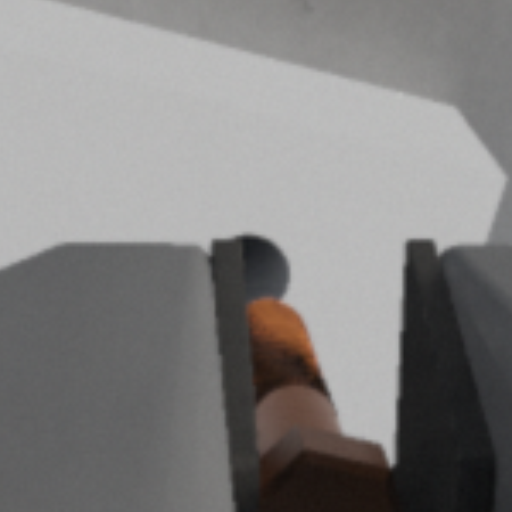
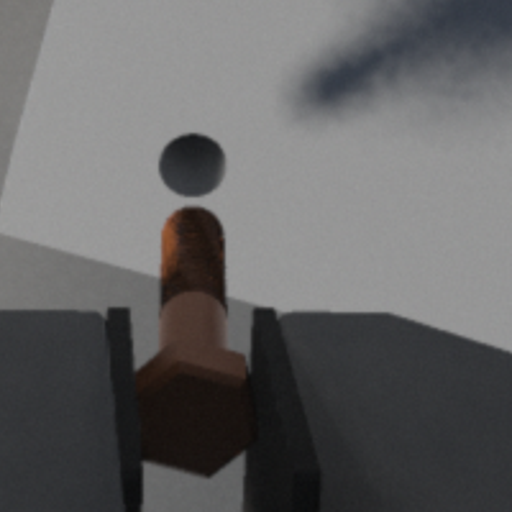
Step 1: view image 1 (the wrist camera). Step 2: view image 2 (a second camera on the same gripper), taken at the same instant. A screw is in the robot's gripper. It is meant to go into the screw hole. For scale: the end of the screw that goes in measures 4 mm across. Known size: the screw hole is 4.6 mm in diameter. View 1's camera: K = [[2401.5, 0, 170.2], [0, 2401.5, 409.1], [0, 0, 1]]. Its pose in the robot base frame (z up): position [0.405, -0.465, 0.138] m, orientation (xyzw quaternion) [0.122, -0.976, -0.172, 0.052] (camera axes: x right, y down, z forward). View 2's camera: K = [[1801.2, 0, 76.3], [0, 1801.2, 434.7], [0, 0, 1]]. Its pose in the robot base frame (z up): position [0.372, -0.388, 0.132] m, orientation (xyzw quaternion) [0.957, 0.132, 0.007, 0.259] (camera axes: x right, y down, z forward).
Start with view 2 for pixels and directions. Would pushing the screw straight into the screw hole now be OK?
Yes. It's lined up and straight, so push it straight in.
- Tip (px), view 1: [266, 335]
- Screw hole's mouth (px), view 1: [247, 276]
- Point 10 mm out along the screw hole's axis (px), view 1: [265, 336]
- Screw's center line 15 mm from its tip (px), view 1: [300, 446]
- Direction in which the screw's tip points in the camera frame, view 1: [-0.06, -0.35, 0.94]
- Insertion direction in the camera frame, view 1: [-0.06, -0.35, 0.94]
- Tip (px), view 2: [192, 233]
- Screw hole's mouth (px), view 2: [192, 165]
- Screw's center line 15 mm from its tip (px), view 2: [193, 341]
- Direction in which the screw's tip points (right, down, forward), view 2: [0.05, -0.50, 0.87]
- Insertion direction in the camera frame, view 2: [0.05, -0.50, 0.87]
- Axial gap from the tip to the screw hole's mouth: 10.8 mm
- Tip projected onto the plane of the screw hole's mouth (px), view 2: [192, 170]
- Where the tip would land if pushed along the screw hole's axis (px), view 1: [246, 270]
